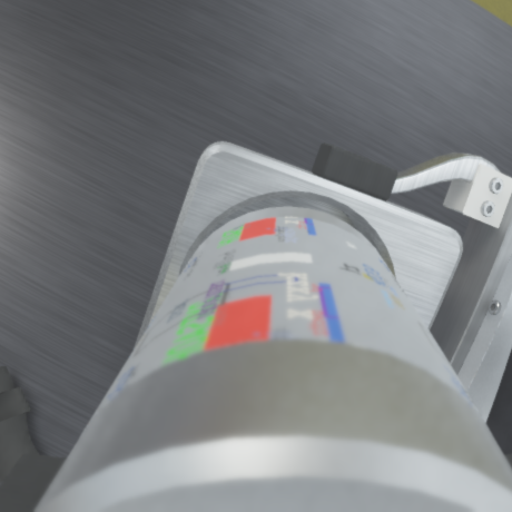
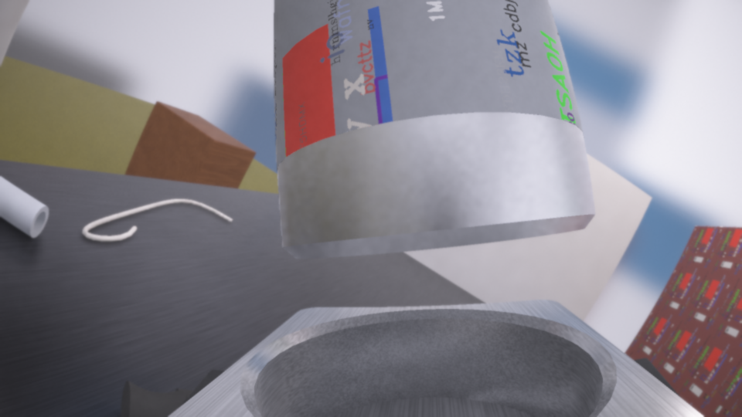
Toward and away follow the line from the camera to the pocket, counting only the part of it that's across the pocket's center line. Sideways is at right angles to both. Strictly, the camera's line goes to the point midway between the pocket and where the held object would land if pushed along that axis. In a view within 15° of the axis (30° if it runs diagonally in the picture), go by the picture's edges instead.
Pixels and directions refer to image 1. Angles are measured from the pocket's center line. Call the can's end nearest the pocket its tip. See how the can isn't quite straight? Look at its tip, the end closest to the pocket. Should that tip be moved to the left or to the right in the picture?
Left

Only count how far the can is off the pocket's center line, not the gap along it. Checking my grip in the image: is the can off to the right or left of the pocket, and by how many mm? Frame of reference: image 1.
Left, 1.5 mm

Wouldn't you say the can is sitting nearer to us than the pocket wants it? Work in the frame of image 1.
Yes

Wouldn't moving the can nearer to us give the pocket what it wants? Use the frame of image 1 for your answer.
No

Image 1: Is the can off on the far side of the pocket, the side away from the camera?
No
